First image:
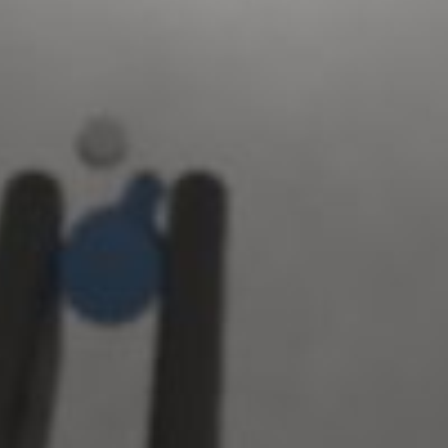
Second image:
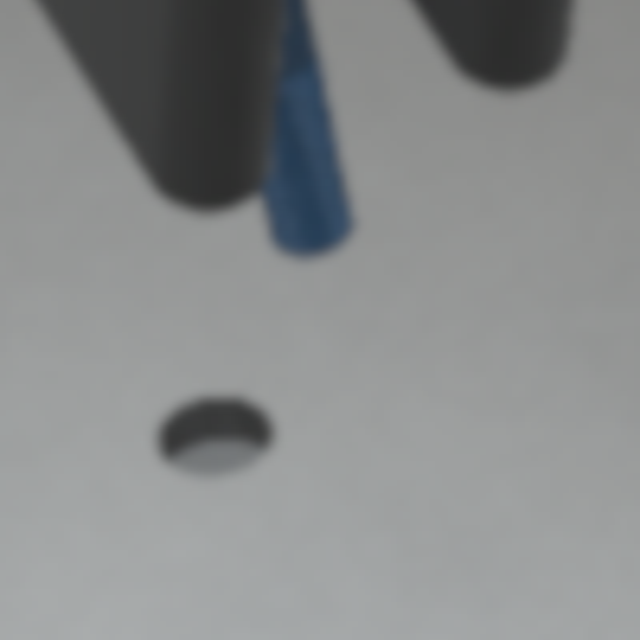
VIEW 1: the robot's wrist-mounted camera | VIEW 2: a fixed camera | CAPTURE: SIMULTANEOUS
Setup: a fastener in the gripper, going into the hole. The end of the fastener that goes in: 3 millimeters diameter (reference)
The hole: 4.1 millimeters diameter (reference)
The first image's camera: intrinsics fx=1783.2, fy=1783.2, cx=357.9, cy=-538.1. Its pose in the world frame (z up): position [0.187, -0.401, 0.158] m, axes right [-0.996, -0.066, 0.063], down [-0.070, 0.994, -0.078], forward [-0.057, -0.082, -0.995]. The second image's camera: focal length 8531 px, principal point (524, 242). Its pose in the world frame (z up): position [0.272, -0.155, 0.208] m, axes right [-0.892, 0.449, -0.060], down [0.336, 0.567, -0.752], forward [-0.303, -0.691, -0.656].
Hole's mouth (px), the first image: (102, 142)
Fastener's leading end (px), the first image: (146, 189)
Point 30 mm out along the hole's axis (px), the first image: (64, 286)
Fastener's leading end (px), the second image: (312, 230)
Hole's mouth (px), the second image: (215, 435)
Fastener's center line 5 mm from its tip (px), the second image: (289, 122)
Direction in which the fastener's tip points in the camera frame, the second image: [0.14, 0.72, 0.69]
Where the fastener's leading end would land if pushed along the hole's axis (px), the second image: (330, 410)
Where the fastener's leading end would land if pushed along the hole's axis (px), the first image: (152, 155)

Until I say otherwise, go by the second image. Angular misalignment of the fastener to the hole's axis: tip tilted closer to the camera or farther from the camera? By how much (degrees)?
2° farther

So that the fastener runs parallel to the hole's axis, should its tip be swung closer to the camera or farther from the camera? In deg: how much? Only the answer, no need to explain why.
2° closer

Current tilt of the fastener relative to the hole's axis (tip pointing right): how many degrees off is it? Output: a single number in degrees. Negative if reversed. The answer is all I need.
5

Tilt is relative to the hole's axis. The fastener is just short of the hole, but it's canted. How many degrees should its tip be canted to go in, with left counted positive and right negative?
+5°

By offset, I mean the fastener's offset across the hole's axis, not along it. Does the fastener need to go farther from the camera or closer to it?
Closer to the camera, by 1 mm.

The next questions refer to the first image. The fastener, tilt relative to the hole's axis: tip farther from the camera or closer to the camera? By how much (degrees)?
1° closer
